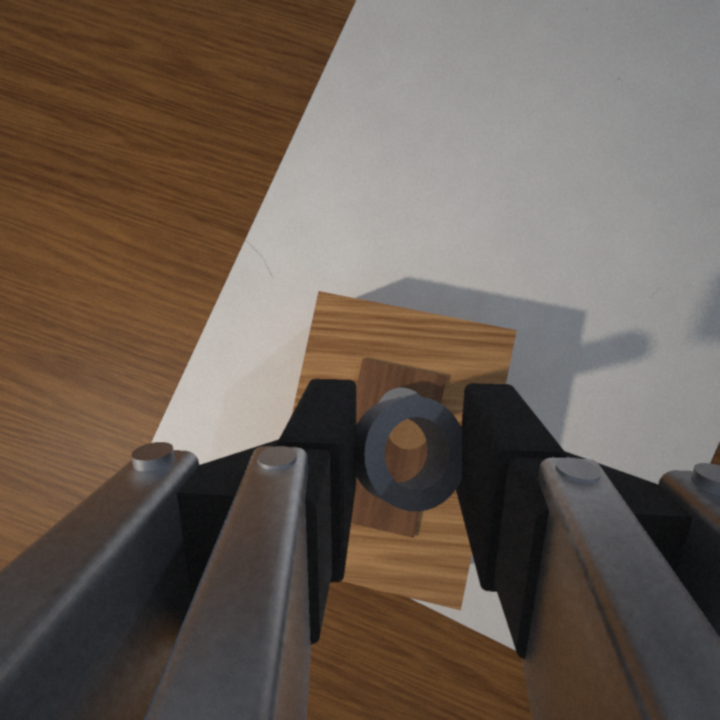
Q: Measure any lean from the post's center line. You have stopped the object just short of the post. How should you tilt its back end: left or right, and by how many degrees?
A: Left, 22°

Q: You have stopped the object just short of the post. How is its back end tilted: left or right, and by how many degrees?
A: Right, 22°

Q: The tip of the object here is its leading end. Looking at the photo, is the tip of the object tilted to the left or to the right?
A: To the left.

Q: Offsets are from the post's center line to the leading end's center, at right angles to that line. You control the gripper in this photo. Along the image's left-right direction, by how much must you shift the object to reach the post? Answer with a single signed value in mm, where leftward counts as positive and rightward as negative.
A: -4 mm

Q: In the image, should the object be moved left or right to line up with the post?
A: Right

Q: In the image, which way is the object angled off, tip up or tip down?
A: Tip down

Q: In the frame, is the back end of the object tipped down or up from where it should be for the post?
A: up
